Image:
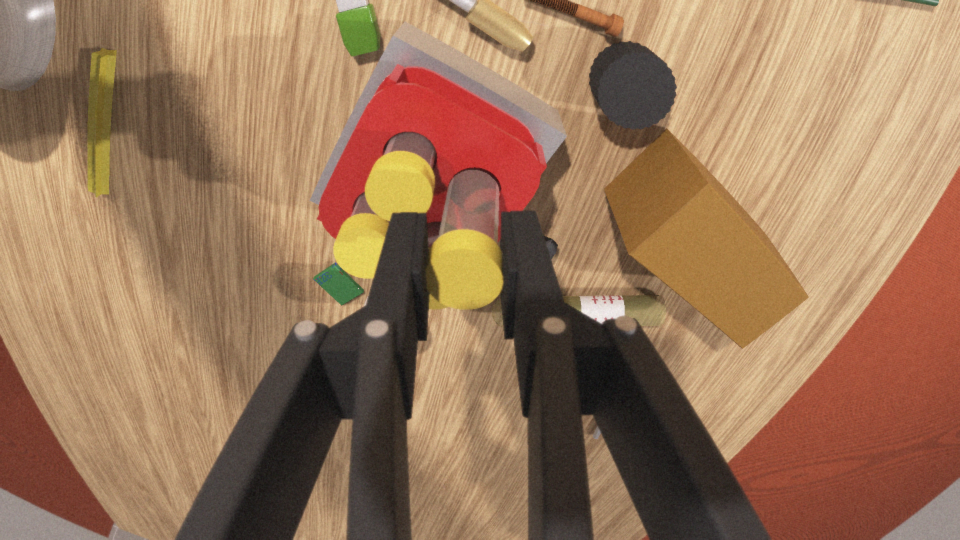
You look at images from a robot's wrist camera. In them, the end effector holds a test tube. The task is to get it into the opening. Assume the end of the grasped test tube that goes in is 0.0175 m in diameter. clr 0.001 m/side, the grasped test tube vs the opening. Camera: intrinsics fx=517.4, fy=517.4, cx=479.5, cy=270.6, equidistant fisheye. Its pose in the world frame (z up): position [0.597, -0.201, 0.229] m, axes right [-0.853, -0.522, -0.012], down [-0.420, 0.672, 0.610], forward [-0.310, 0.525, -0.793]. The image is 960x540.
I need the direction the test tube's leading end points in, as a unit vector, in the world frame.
[-0.02, -0.03, -1.00]

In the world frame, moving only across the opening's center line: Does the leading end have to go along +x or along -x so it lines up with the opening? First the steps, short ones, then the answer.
Move right ≈ 0.3 mm, along [-0.88, -0.48, 0.00]
Move farther from the camera ≈ 5.1 mm, along [-0.48, 0.88, 0.00]
x: 0.3 × -0.88 + 5.1 × -0.48 = -2.7 mm
=> -x

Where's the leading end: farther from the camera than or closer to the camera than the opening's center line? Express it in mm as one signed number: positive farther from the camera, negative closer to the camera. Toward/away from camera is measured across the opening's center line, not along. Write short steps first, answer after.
Leading end at [473, 191], opening at [474, 191]
Gap along the axis ≈ 9.1 mm
Pushed straight in, it lands at [474, 178]
Its miss has a component of 12.4 px closer to the camera
Scale that way ≈ 2.45 px/mm
Offset = 12.4 / 2.45 = 5.1 mm
=> -5.1

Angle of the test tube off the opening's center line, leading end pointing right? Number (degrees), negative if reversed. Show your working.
Leading end at [473, 191]
30 mm back along its center line: [467, 241]
If it were straight, that would be at [471, 240]
The difference has a component of 3.5 px left
At about 3.41 px/mm, that's 3.5 / 3.41 = 1.0 mm
Its tail end leans asin(1.0 / 30) = 2° that way, so its leading end points right
=> 2

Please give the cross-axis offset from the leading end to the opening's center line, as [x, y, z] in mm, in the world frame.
[-2.7, 4.3, 0.0]

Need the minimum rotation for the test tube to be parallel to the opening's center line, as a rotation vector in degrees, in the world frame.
[2, -1, 0]

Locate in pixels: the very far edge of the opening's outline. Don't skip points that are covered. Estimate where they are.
[473, 214]

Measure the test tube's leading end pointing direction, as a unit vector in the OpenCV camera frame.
[0.05, -0.62, 0.78]

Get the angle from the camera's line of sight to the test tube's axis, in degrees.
30

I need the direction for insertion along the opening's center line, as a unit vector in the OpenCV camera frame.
[0.01, -0.61, 0.79]

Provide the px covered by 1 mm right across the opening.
2.8

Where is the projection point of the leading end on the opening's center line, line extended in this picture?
[473, 203]
